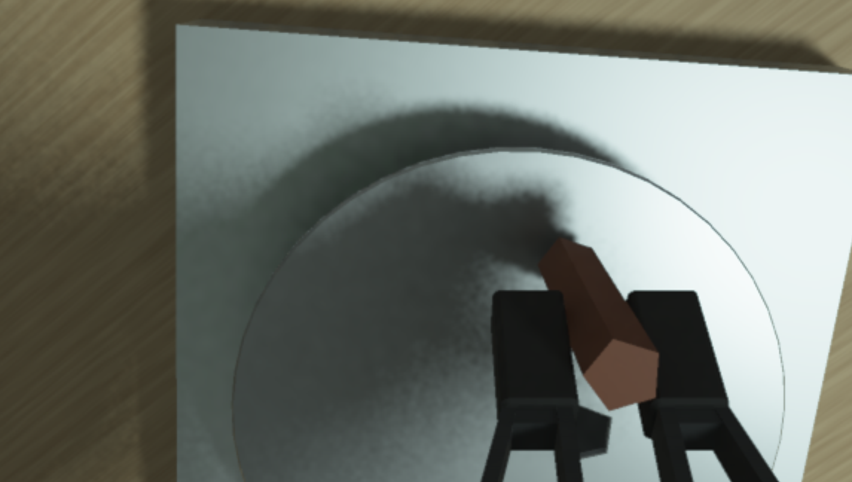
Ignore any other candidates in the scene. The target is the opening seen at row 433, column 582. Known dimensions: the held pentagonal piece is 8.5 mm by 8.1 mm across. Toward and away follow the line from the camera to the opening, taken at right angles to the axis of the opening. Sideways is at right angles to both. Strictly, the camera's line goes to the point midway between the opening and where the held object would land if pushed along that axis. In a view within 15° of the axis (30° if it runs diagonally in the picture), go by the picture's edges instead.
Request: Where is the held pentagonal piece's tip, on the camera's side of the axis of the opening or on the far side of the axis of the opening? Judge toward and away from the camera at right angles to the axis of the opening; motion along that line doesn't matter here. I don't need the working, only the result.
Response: camera's side

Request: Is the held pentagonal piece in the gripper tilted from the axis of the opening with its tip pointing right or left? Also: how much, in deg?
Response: 0.3 degrees left

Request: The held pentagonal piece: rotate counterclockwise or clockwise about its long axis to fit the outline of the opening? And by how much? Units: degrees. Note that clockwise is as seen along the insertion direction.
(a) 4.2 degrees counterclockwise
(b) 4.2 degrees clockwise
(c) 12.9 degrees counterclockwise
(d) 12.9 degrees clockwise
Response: b

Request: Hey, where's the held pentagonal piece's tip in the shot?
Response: (567, 264)

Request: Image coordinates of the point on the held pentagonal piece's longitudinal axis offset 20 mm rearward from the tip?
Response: (589, 309)

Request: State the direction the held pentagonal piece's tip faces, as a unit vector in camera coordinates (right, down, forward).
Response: [-0.01, -0.29, 0.96]

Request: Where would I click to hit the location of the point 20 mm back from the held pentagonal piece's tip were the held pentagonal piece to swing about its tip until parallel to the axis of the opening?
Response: (589, 309)

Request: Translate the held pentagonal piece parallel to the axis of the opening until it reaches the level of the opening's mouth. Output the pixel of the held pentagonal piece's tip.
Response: (563, 257)
